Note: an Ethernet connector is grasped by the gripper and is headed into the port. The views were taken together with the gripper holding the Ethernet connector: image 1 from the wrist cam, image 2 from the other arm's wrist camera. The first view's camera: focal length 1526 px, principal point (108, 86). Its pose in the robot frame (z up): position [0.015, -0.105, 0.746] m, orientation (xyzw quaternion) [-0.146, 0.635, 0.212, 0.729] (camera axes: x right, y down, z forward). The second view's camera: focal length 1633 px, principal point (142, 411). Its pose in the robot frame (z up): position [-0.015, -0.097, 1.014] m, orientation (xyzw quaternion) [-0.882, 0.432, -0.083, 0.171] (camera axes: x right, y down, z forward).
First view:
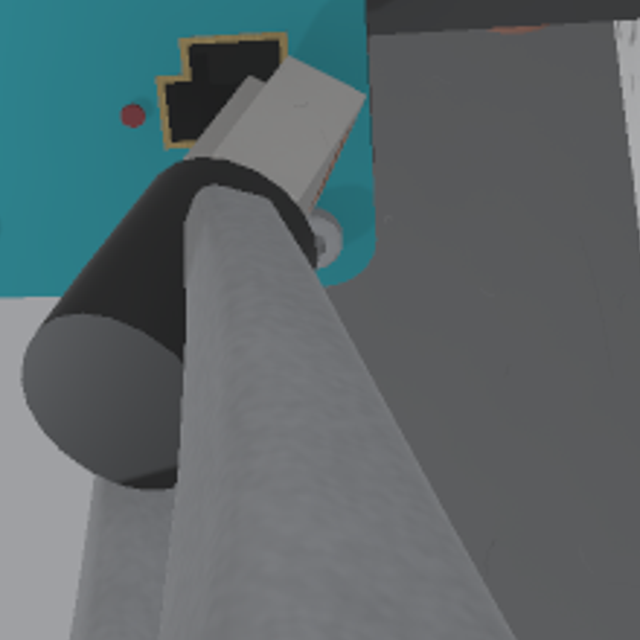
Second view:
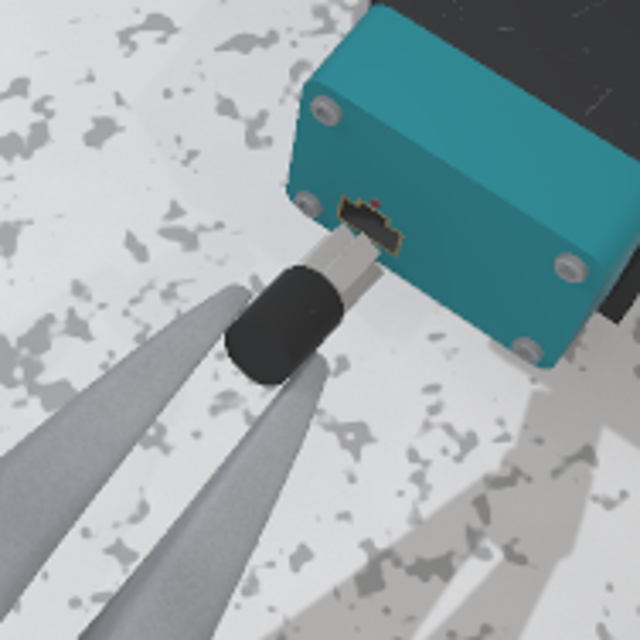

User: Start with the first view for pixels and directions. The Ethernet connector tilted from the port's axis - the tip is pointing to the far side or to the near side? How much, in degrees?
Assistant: Near side, 1°

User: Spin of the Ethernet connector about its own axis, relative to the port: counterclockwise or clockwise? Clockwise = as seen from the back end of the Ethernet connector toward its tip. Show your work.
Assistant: Across its tip, its midline runs from (253, 104) to (354, 156)
Matched to the port, that would run from (250, 123) to (358, 137)
So it's rolled about 24° clockwise
Final answer: Clockwise

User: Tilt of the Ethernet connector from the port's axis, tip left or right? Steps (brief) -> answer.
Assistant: Tip at (303, 130)
30 mm back along its center line: (138, 370)
If it were straight, that would be at (306, 388)
The difference has a component of 169.2 px left
At about 16.36 px/mm, that's 169.2 / 16.36 = 10.3 mm
Its back end leans asin(10.3 / 30) = 20° that way, so its tip points right
Final answer: Right
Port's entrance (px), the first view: (239, 108)
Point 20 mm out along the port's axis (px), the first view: (230, 256)
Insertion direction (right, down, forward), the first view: [0.10, -0.49, 0.86]
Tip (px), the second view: (353, 254)
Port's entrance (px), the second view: (369, 226)
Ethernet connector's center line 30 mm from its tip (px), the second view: (267, 343)
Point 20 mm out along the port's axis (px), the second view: (304, 305)
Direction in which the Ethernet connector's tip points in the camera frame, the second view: [0.57, -0.56, 0.60]
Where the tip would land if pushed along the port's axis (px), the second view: (366, 239)
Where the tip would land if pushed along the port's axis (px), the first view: (303, 104)

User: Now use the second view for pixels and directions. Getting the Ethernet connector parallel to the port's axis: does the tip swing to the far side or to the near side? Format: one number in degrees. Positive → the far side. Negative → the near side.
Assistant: -20

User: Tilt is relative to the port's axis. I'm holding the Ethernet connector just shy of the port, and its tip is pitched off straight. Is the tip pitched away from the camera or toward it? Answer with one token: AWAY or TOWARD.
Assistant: AWAY
